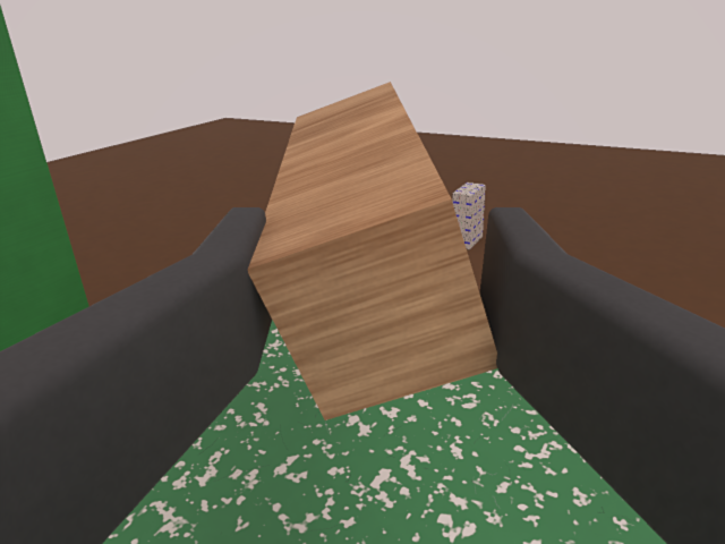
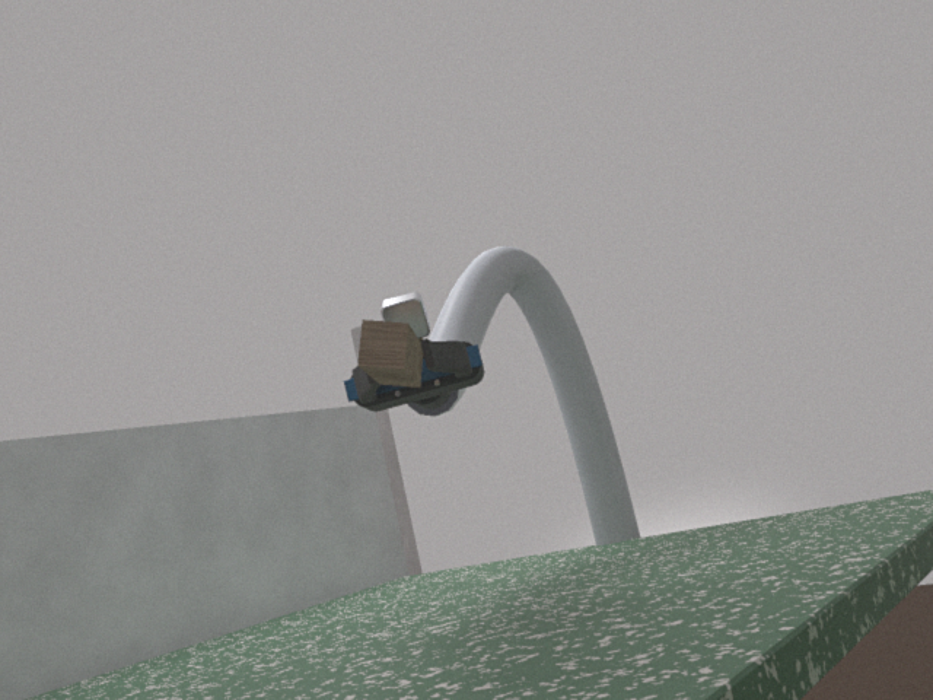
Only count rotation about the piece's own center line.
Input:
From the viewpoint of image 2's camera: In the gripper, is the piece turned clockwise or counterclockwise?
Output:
clockwise
